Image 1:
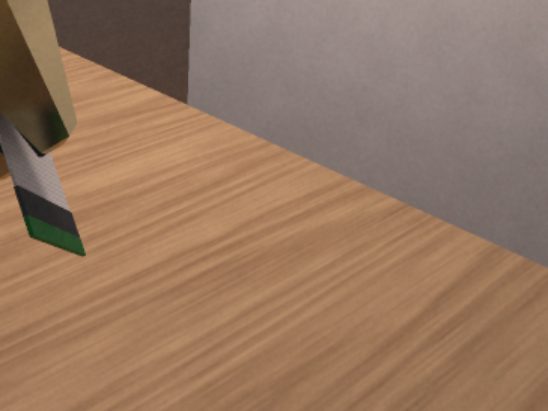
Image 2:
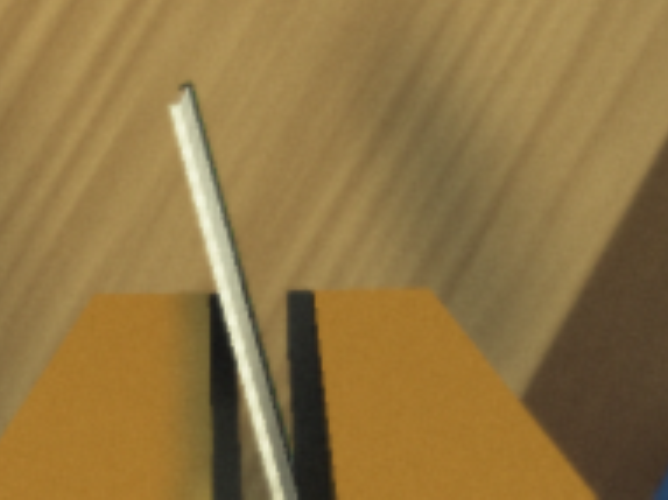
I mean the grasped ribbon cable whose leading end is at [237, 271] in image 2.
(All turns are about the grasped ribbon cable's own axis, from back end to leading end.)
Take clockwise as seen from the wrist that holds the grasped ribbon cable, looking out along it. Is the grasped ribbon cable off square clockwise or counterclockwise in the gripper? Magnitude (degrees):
Counterclockwise, 15°
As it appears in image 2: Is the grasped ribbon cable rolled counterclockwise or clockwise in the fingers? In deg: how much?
Counterclockwise, 15°
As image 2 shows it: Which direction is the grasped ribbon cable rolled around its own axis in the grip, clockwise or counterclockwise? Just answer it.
Counterclockwise
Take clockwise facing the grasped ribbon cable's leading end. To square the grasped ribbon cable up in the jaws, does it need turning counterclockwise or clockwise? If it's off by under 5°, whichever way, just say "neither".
Counterclockwise
